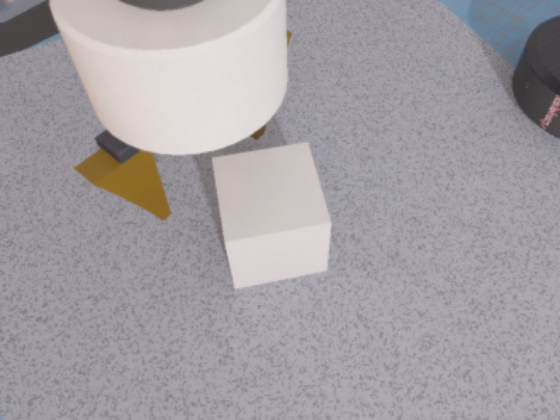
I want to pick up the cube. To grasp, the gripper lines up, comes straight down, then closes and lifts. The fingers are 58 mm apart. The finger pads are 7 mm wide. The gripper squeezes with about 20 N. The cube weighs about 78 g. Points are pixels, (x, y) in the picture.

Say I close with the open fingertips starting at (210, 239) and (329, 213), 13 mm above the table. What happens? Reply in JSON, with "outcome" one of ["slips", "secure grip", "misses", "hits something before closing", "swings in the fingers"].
{"outcome": "secure grip"}
